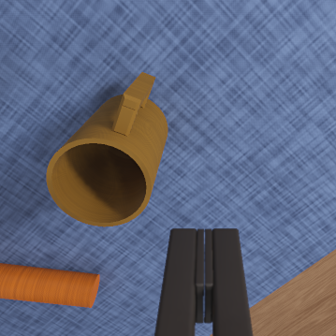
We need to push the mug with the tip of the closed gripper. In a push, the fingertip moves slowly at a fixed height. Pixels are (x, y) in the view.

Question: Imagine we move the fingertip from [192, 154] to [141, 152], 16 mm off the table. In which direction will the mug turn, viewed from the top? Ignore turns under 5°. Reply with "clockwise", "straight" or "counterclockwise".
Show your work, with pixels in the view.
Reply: In the view, it goes mostly left.
The center of mass is at [122, 142]. Projected to the push's height, it's at [130, 129].
The push's line passes below the center of mass.
Pushing left, below the center of mass, turns it clockwise.
Answer: clockwise
